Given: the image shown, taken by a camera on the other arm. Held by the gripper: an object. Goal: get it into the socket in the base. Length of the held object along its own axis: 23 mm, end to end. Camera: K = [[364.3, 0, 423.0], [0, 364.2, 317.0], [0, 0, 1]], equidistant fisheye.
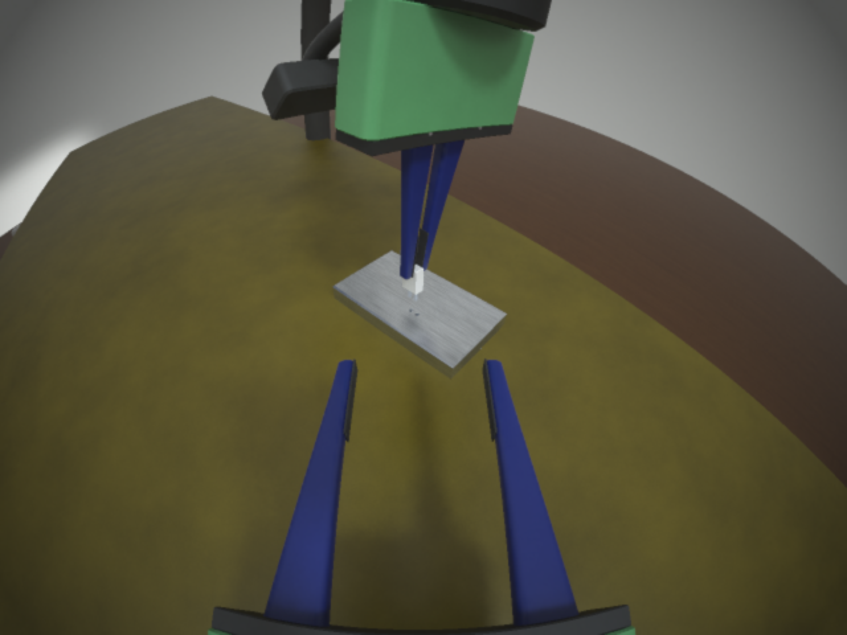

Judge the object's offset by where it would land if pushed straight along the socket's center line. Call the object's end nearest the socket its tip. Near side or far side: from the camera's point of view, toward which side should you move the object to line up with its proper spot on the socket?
Near side

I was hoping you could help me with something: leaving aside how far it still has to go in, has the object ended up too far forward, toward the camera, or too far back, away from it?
back
